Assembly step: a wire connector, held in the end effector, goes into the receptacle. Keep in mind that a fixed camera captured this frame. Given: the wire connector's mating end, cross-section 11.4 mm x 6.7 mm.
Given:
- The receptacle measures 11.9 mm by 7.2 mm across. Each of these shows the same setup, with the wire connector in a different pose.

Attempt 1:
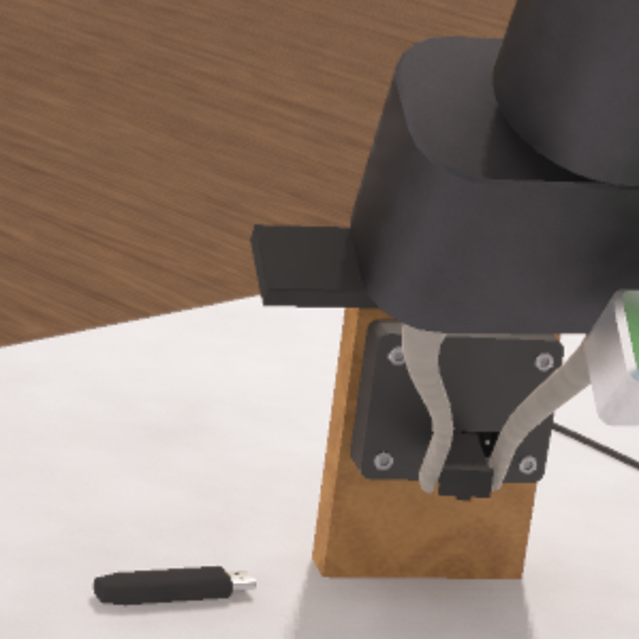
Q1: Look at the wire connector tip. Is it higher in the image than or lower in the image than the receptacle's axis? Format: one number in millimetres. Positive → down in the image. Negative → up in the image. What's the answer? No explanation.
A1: -2
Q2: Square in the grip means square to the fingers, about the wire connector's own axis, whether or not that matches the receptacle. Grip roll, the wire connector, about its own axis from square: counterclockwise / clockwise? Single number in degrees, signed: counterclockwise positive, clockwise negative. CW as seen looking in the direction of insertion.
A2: 0

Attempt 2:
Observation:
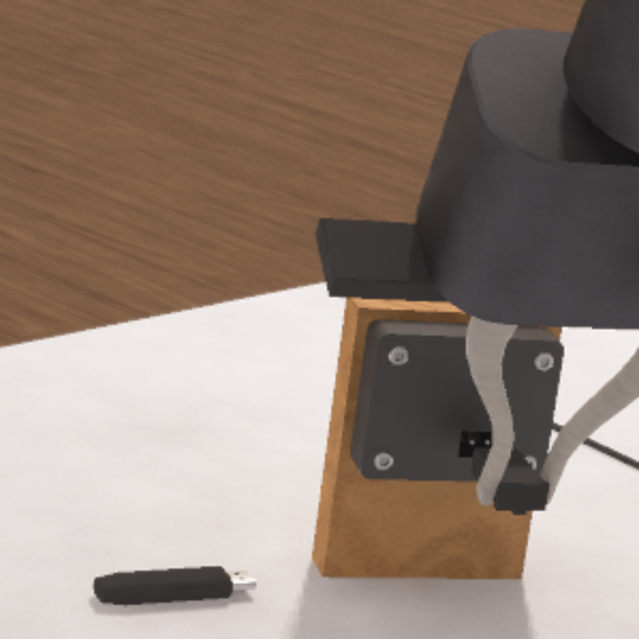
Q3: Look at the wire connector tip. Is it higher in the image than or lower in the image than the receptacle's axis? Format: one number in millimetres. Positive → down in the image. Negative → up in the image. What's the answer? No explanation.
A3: 0
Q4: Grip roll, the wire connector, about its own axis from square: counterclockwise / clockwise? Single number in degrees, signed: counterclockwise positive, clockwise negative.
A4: 0

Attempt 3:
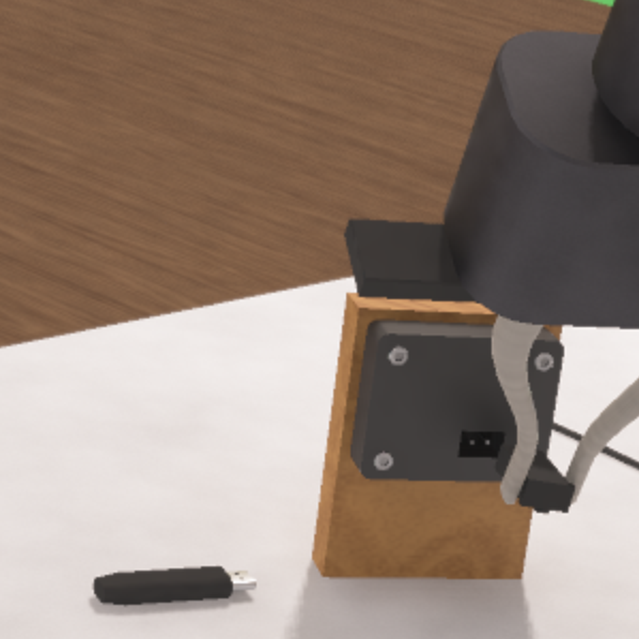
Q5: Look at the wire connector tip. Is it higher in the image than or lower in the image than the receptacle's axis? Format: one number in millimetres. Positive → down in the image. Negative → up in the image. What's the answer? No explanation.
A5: +1
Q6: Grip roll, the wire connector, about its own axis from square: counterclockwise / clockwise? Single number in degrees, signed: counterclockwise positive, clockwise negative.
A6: -8

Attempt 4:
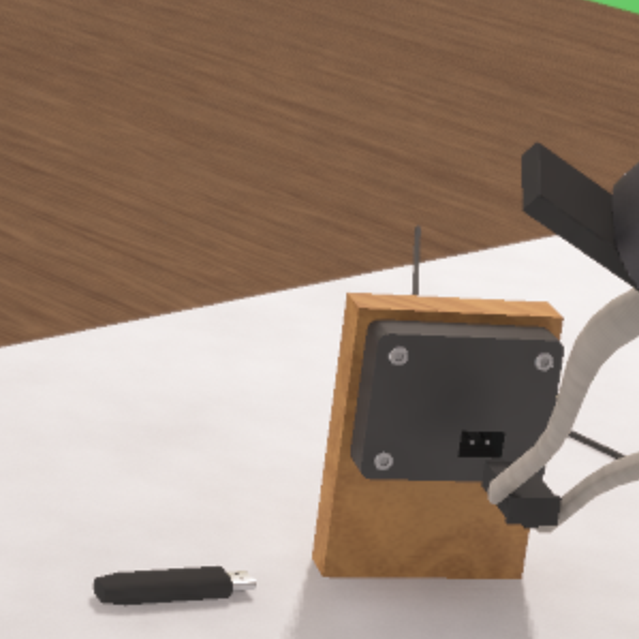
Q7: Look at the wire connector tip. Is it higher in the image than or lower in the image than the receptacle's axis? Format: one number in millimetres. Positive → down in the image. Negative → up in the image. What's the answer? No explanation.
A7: 0
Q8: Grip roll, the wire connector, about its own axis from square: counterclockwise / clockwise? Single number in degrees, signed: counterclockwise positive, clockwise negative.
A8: +29

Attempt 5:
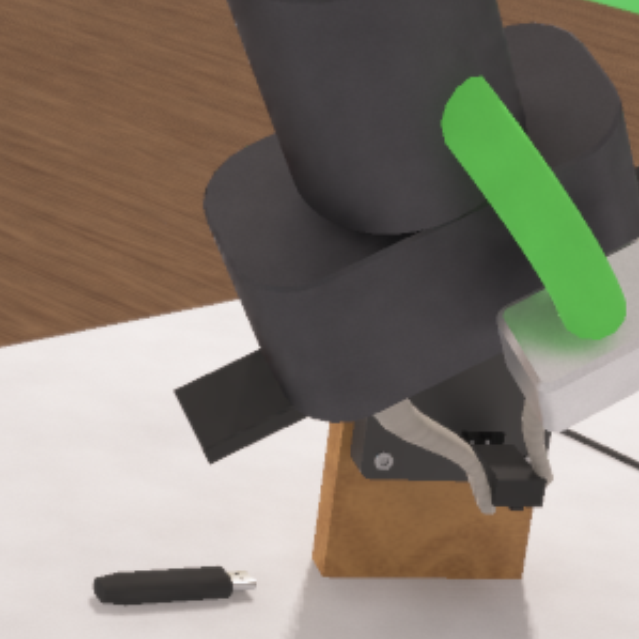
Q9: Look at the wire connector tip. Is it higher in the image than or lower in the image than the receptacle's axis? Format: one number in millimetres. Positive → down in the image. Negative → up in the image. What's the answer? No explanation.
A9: 0
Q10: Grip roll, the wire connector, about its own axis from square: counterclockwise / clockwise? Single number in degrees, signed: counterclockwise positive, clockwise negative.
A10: -30

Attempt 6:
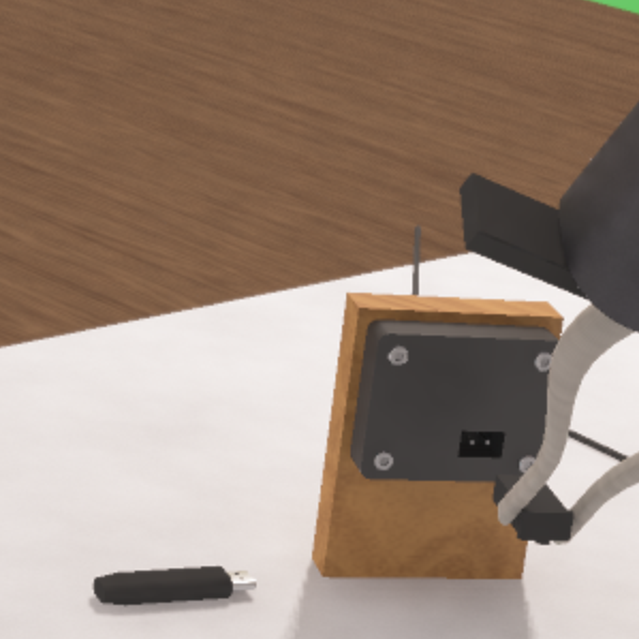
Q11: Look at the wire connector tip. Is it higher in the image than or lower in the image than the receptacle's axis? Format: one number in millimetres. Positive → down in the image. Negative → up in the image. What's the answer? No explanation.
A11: 0
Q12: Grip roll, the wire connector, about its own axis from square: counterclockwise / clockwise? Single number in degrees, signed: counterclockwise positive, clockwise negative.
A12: +19

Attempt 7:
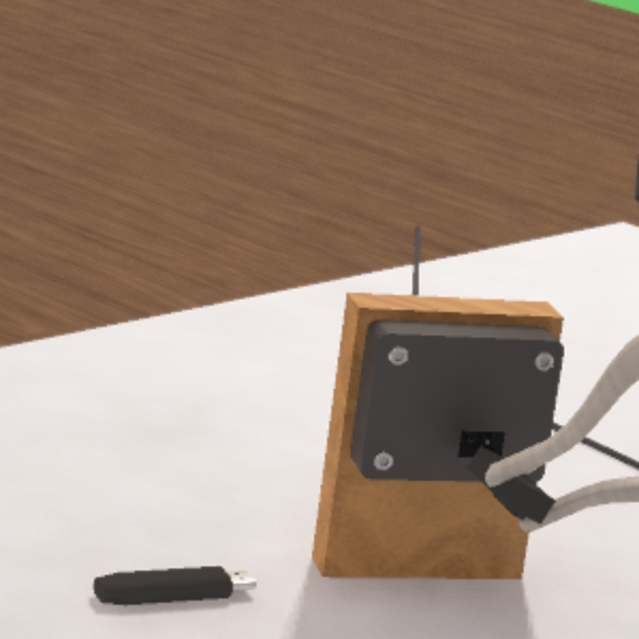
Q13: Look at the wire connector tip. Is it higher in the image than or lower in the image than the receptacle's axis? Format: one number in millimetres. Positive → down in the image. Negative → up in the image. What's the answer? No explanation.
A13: +2
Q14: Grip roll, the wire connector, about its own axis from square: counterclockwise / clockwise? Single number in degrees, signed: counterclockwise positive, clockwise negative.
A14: +21

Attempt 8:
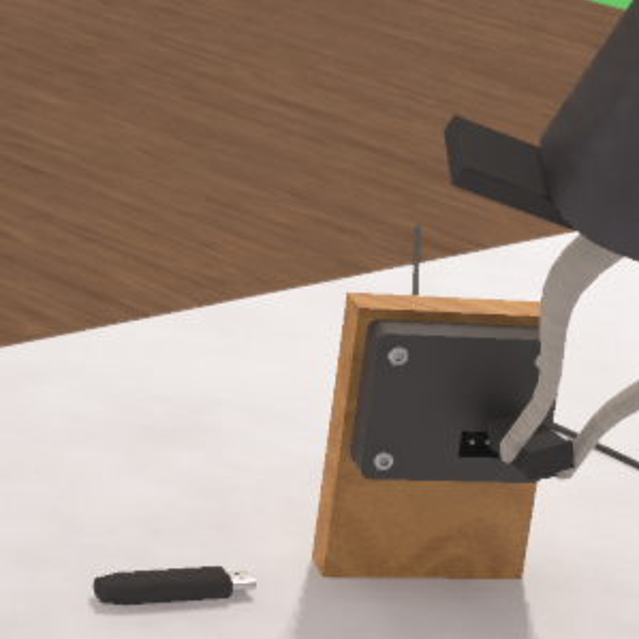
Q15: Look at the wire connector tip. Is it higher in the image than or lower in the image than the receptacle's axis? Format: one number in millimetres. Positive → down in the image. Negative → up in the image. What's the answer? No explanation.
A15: -5
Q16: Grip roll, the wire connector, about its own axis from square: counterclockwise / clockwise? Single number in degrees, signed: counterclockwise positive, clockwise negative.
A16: +30
